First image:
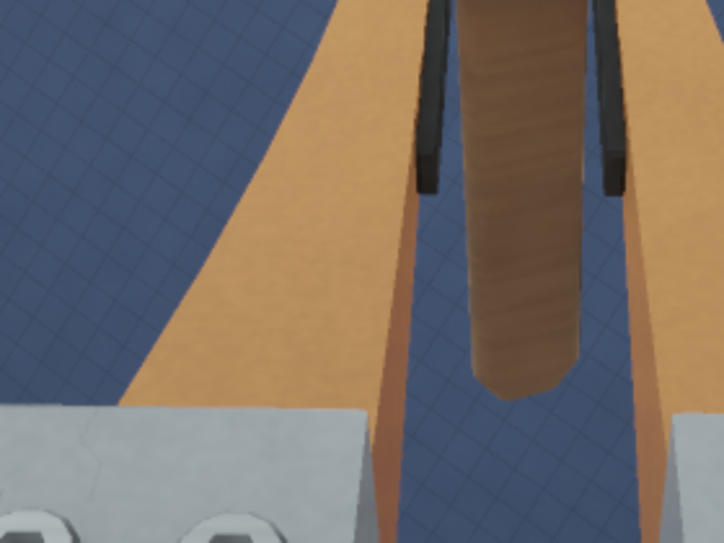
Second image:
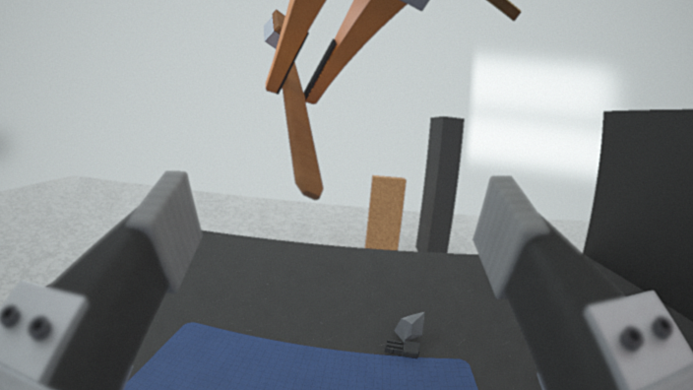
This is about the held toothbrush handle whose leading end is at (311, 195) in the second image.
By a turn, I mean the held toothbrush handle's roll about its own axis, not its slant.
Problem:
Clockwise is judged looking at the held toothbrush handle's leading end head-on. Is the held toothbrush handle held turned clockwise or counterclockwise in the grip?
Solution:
Clockwise
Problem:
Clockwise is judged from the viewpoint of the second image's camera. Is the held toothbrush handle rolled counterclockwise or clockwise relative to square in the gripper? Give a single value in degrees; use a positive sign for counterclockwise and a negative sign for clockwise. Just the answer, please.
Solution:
-18
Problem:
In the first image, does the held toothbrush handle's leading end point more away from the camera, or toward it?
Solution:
Away
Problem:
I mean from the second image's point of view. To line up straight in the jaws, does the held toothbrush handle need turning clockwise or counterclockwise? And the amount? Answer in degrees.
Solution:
18 deg counterclockwise
